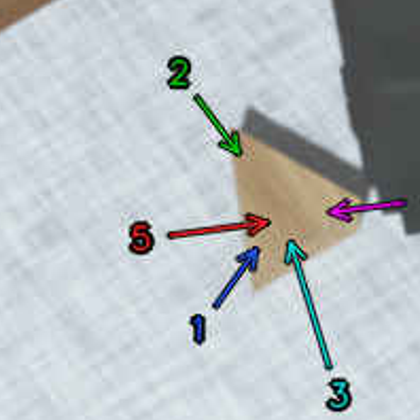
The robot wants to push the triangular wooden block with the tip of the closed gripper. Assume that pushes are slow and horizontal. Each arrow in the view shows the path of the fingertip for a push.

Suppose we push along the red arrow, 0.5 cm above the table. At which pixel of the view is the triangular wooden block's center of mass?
(280, 211)

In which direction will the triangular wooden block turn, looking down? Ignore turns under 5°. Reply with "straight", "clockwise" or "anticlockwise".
straight
